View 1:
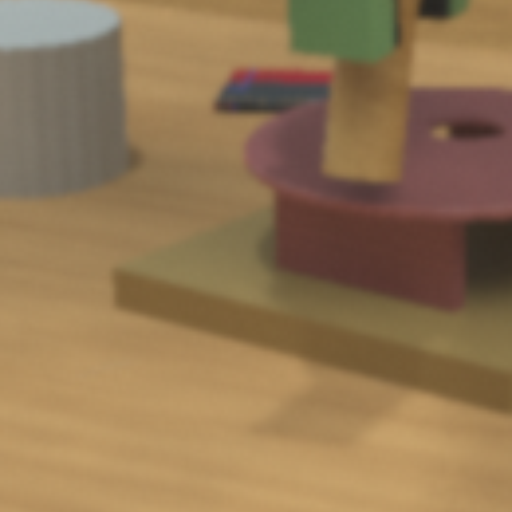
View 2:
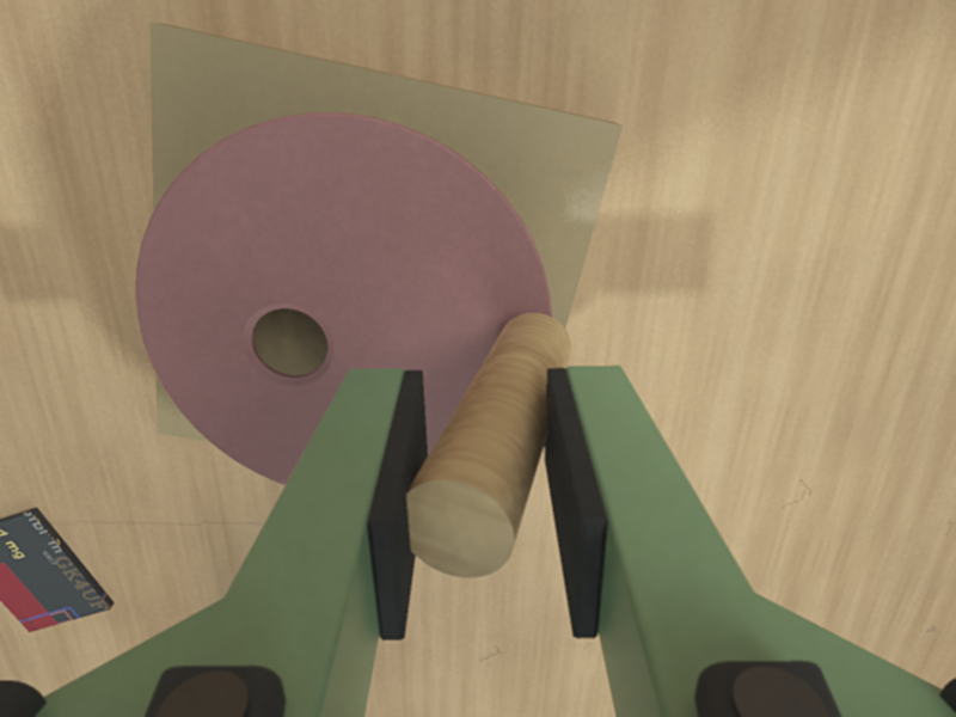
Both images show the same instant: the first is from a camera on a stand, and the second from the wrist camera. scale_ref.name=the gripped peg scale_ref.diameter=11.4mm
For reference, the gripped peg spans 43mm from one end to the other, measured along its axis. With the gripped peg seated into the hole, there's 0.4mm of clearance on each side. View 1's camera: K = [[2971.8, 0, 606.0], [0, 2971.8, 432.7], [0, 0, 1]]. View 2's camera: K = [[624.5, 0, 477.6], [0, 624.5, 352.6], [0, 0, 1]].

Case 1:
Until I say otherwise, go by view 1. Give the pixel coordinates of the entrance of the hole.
(468, 125)

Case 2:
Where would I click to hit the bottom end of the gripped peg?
(361, 176)

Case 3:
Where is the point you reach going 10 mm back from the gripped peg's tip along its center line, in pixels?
(368, 108)

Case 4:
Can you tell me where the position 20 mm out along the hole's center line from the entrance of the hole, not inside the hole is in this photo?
(467, 2)

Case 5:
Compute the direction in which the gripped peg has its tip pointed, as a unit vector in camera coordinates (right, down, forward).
[-0.11, 0.98, 0.16]

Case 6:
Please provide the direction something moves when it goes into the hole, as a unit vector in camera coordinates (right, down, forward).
[-0.01, 0.92, 0.38]

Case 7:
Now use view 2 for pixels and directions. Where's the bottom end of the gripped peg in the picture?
(535, 347)

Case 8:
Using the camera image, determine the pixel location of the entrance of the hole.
(288, 345)

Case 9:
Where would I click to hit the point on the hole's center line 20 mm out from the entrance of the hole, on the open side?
(245, 408)

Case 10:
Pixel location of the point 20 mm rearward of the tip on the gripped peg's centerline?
(507, 410)

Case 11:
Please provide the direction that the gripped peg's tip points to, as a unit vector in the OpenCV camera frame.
[0.25, -0.41, 0.88]

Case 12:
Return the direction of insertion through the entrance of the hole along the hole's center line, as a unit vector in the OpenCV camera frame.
[0.00, -0.42, 0.91]

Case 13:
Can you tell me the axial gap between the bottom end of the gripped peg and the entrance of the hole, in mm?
3

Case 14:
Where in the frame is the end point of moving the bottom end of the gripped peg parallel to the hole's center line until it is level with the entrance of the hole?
(533, 339)

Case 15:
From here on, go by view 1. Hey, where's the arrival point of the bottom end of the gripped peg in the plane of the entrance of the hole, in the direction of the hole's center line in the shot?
(362, 196)

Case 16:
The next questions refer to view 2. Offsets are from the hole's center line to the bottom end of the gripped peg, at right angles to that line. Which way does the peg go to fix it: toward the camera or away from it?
Away from the camera, 12 mm.

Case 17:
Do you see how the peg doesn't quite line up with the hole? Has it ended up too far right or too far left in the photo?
It's ended up too far right.

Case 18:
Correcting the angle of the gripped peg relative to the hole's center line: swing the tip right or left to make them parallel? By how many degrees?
14° left

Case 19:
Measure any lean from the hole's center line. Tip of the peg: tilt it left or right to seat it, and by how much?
Left by 14°

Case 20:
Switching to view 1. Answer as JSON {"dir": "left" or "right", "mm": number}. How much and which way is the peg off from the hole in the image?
{"dir": "left", "mm": 16}

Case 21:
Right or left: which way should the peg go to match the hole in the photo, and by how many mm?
Right, 16 mm
